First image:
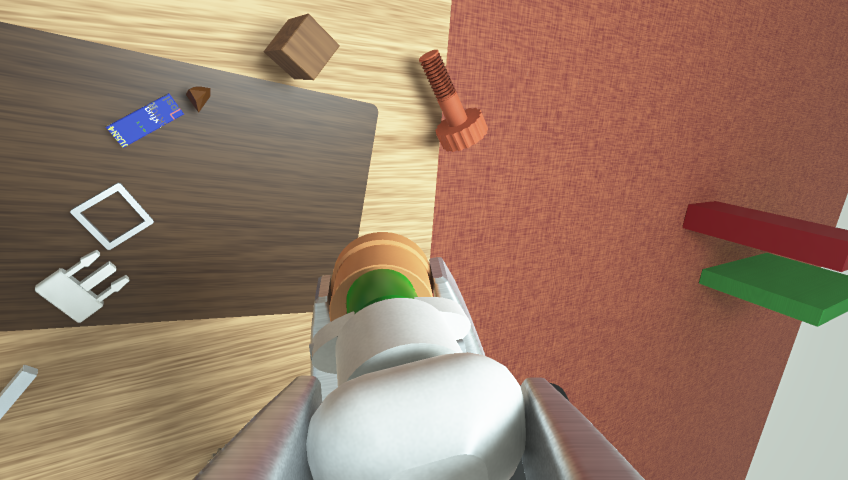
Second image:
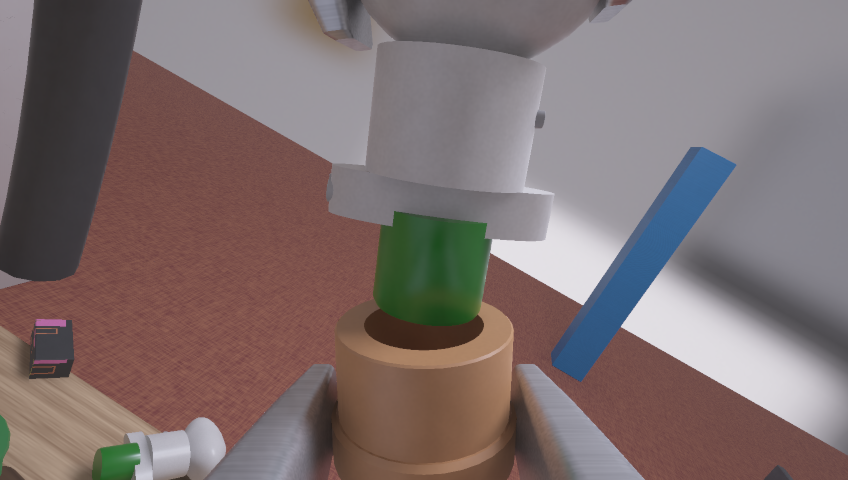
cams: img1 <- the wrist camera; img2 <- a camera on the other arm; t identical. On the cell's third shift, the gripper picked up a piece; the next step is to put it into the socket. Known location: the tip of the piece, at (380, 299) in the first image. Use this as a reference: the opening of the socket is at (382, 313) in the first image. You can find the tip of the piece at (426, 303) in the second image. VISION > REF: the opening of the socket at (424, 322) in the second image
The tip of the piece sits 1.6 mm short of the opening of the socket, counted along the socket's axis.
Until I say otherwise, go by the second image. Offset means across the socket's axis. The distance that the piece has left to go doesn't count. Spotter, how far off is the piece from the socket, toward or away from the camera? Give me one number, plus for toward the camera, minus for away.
-6.1 mm
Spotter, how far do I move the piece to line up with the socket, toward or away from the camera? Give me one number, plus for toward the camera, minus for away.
+6.1 mm
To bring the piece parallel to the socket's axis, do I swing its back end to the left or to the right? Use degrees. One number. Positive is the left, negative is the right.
7.6
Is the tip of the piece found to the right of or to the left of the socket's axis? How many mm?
right, 0.4 mm
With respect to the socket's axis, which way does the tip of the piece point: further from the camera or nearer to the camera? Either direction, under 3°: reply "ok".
ok
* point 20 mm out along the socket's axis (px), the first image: (382, 346)
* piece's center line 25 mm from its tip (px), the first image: (392, 339)
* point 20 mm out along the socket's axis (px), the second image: (424, 226)
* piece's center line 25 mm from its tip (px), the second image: (442, 189)
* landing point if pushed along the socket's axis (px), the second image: (426, 310)
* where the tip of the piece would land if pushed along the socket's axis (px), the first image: (380, 297)
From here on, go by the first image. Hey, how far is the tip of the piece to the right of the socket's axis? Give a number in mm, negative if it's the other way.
-0.6
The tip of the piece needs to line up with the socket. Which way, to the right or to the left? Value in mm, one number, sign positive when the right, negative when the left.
0.6
